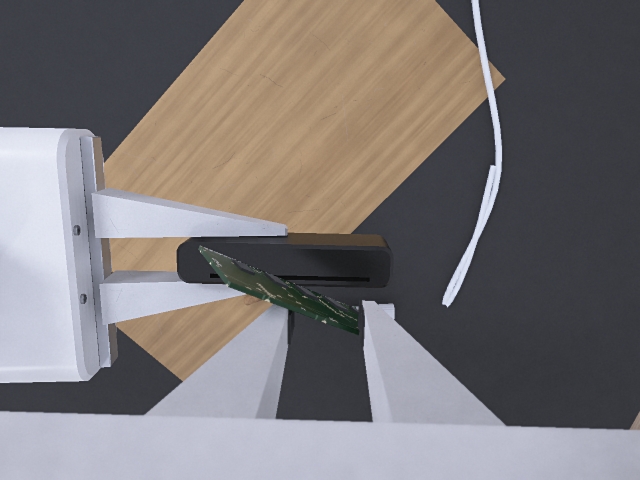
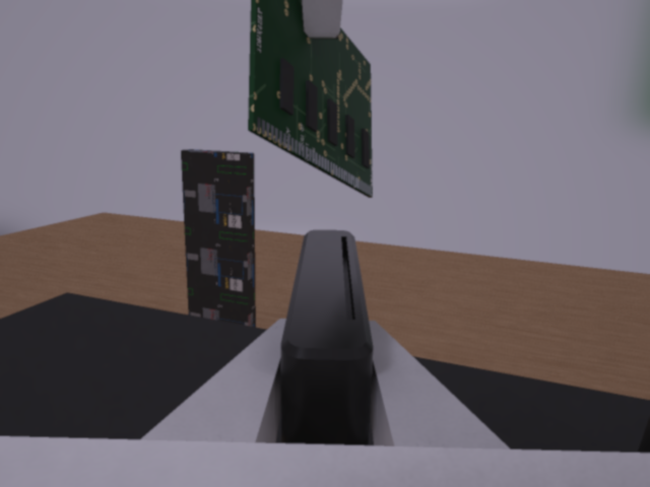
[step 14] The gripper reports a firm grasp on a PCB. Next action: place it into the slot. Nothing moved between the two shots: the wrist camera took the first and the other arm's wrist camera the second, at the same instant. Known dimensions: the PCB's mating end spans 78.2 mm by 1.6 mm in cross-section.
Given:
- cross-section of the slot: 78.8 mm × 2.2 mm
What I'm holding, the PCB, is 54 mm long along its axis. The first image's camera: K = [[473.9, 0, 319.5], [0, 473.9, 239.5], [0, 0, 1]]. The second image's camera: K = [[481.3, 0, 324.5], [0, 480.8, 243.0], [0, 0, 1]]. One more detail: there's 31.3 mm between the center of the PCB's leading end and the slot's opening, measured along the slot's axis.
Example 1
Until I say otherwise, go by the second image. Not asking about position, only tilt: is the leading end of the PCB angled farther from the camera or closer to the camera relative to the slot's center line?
Closer

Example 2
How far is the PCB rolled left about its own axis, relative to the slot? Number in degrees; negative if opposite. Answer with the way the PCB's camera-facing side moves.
26

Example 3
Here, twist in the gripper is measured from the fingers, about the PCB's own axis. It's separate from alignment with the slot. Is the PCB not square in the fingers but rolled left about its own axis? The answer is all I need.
Yes
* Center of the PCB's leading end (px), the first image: [284, 281]
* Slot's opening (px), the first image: [289, 277]
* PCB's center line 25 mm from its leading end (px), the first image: [305, 298]
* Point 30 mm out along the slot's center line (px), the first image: [283, 298]
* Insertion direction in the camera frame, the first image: [0.02, -0.21, 0.98]
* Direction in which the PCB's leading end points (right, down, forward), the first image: [-0.39, -0.18, 0.90]
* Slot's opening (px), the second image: [346, 267]
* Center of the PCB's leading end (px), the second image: [324, 172]
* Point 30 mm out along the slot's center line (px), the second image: [349, 176]
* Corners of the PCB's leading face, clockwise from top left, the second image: [251, 133], [257, 132], [370, 196], [367, 197]
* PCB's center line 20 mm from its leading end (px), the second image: [324, 110]
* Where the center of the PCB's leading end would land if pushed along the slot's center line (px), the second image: [322, 266]
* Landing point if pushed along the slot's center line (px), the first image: [290, 262]

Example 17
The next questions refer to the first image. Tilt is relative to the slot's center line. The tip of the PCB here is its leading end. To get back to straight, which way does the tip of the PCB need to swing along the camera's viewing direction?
Toward the camera

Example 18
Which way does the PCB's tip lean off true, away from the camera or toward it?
Away
